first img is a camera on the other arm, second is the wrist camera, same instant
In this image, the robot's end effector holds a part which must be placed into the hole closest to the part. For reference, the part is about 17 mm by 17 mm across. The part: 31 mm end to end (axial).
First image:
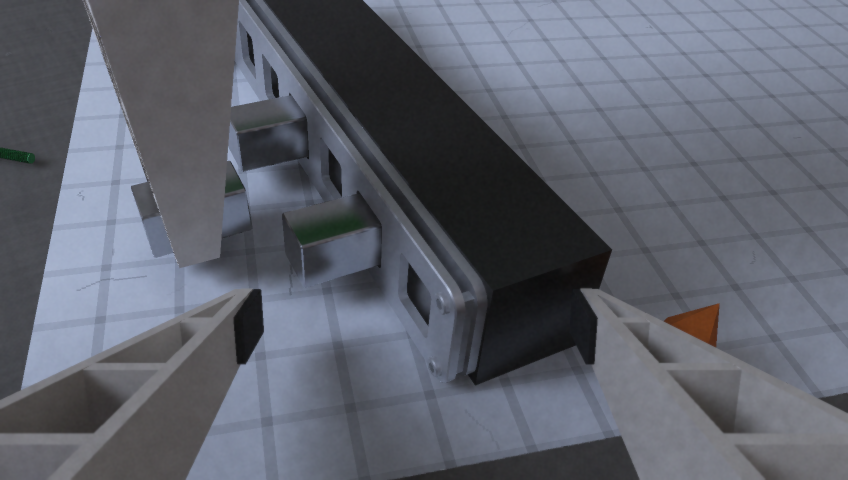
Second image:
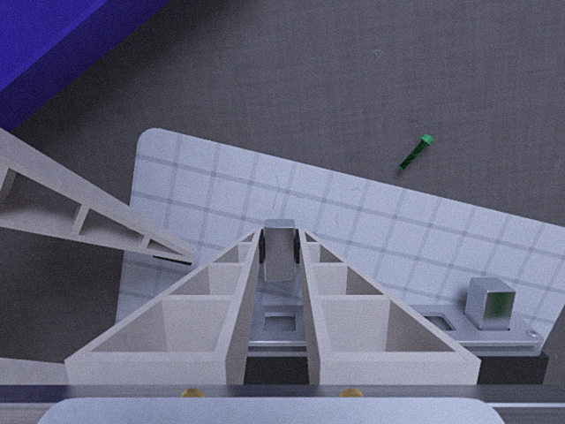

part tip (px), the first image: x=241, y=194
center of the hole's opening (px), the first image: x=330, y=173
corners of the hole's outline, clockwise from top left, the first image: x=319, y=135, x=341, y=166, x=342, y=211, x=321, y=180
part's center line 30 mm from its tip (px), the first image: x=145, y=221
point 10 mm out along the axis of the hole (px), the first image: x=302, y=180
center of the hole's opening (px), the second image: x=279, y=321
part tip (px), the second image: x=279, y=274
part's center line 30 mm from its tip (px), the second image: x=279, y=224
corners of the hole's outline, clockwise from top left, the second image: x=264, y=312, x=294, y=312, x=295, y=331, x=262, y=331
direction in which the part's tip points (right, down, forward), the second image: [0.00, 0.97, 0.23]
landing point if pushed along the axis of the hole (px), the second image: x=280, y=321
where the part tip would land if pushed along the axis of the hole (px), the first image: x=330, y=173
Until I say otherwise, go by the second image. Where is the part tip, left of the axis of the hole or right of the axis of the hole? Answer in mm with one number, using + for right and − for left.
0
